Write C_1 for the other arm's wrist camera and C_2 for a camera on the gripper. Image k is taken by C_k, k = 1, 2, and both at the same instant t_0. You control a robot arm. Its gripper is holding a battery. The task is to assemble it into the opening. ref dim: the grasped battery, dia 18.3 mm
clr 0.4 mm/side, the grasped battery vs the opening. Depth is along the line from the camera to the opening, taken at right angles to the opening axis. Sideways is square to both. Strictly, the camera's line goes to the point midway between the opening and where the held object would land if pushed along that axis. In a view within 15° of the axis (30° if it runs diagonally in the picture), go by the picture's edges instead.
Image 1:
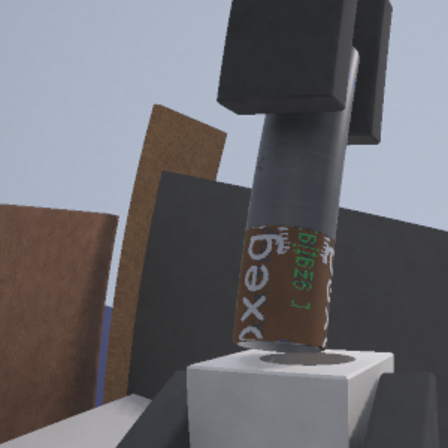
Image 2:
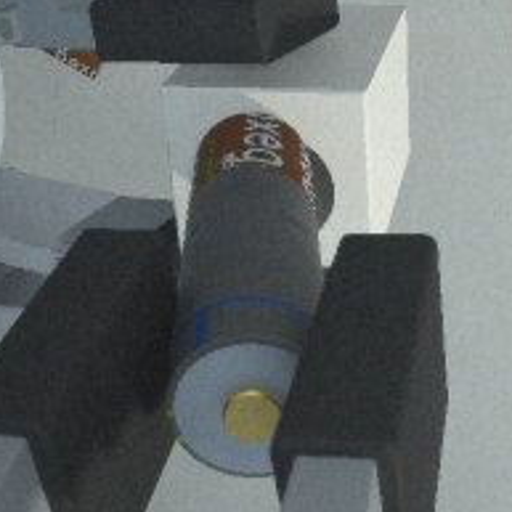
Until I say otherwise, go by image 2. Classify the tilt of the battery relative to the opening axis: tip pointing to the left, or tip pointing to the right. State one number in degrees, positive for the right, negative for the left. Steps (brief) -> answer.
Tip at [252, 166]
50 mm back along its center line: [251, 335]
If it were straight, that would be at [151, 343]
The difference has a component of 84.8 px to the right
At about 8.65 px/mm, that's 84.8 / 8.65 = 9.8 mm
Its tail end leans asin(9.8 / 50) = 11° that way, so its tip points to the left
=> -11
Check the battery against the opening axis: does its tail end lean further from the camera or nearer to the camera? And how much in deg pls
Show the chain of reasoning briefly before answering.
Tip at [252, 166]
50 mm back along its center line: [251, 335]
If it were straight, that would be at [151, 343]
The difference has a component of 47.4 px nearer to the camera
At about 6.76 px/mm, that's 47.4 / 6.76 = 7.0 mm
Its tail end leans asin(7.0 / 50) = 8° that way, so its tip points further from the camera
=> 8° nearer
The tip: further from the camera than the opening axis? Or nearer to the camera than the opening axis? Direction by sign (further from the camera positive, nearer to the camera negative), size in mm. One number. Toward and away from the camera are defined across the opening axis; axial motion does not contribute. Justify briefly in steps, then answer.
Image 2: tip at [252, 166], opening at [276, 189]
Image 1: tip at [279, 347], opening at [307, 358]
Let g be the gap along the axis, d the offset away from image 2's camera, and s the offset to the right in image 2
s ≈ -5.0 mm
In image 2 it looks -1.3 mm out along the axis: 0.48 g + 0.87 d + 0.03 s = -1.3
In image 1 it looks 2.0 mm out along the axis: 0.99 g - 0.11 d + 0.08 s = 2.0
Solving: g = 2.1 mm, d = -2.5 mm
=> -2.5
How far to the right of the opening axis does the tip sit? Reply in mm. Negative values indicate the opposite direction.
-5.0
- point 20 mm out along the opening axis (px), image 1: [309, 254]
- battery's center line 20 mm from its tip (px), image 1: [289, 246]
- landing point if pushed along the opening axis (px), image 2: [255, 161]
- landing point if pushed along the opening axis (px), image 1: [279, 358]
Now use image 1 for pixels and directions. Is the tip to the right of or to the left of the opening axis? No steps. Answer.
left
